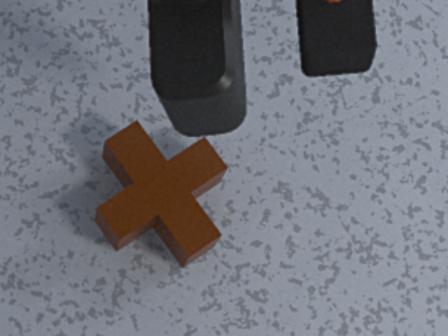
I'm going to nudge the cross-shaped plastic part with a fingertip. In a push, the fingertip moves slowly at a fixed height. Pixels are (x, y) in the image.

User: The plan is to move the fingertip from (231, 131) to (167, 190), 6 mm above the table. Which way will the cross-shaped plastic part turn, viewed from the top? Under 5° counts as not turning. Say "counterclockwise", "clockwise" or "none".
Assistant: none
